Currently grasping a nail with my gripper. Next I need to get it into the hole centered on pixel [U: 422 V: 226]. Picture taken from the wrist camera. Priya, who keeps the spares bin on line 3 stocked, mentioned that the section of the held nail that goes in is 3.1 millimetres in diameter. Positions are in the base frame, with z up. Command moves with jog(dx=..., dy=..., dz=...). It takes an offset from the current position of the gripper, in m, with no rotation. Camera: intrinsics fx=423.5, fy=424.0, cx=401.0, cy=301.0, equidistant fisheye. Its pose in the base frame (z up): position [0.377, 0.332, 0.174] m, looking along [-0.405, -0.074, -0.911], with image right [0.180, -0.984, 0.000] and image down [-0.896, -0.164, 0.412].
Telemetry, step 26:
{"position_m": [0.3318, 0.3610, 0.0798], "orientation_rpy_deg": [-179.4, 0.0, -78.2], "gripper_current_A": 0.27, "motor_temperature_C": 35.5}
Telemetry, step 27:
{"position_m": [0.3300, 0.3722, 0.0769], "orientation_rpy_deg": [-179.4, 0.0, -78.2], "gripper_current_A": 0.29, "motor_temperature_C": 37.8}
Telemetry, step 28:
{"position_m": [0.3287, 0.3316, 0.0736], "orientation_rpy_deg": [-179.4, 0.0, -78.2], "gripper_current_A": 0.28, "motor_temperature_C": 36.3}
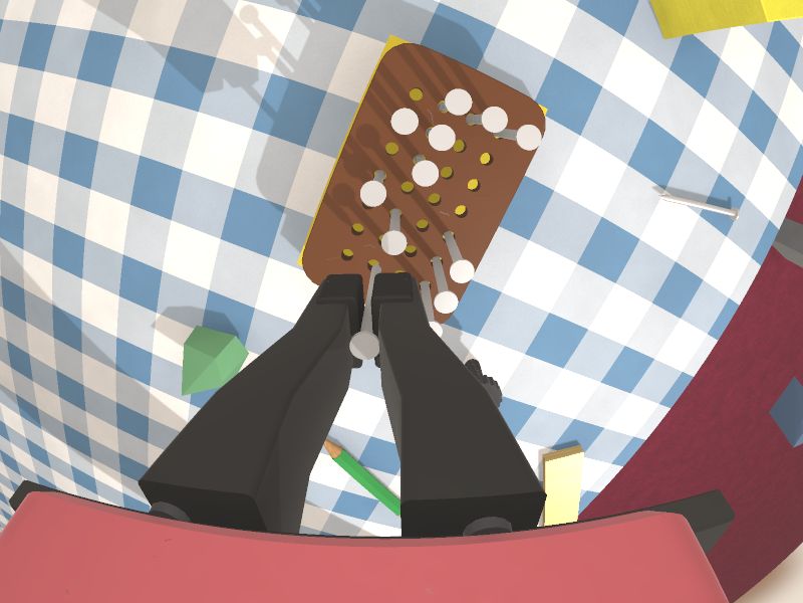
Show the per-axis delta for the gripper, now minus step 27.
[-0.0013, -0.0406, -0.0033]
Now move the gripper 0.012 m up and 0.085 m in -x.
jog(dx=-0.0850, dy=0.0000, dz=0.0120)
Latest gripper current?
0.28 A
